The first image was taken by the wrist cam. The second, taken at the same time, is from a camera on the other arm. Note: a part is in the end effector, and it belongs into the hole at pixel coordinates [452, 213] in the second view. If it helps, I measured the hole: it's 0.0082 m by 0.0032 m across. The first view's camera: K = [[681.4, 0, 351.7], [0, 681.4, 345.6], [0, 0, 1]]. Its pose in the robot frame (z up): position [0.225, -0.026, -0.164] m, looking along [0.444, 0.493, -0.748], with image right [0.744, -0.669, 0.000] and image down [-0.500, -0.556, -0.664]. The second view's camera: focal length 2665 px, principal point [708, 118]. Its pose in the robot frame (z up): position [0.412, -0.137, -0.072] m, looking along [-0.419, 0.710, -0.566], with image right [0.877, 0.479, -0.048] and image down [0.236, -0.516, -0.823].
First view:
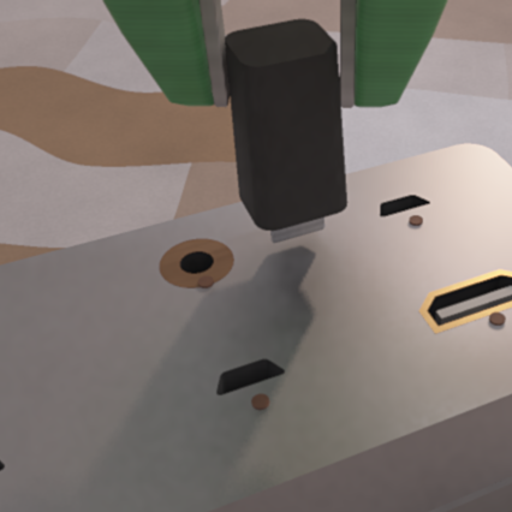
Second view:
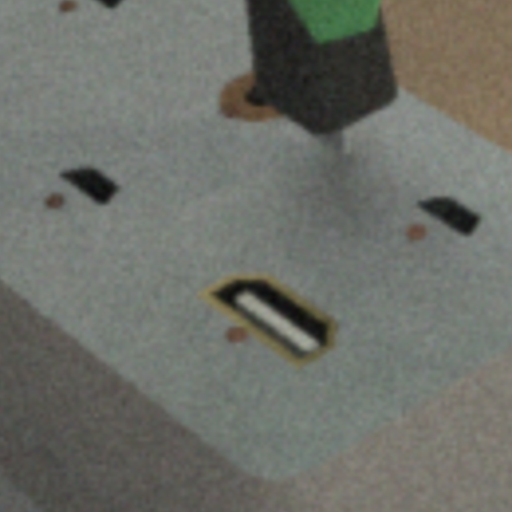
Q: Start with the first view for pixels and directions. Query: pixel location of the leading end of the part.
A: [295, 230]
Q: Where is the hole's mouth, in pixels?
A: [401, 204]
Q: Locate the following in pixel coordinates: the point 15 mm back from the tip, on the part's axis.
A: [287, 131]
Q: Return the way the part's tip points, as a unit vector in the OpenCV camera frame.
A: [0.00, 0.67, 0.75]
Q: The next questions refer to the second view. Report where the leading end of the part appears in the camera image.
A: [333, 137]
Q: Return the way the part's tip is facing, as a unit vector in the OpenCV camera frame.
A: [0.05, 0.82, 0.56]
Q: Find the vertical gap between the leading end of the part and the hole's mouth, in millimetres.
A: 2
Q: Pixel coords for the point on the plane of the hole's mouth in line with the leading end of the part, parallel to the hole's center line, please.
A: [335, 151]
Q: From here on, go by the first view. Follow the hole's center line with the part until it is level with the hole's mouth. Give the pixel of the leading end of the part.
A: [296, 240]
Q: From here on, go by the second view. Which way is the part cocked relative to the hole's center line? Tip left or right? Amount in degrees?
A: 0°
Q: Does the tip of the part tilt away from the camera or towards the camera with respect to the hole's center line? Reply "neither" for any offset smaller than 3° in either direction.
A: neither
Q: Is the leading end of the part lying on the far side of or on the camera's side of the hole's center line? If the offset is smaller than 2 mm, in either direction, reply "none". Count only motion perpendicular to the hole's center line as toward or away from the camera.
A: far side
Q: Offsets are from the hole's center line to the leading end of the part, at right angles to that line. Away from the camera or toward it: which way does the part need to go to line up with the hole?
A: toward
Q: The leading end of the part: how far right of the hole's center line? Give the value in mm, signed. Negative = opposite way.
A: -10
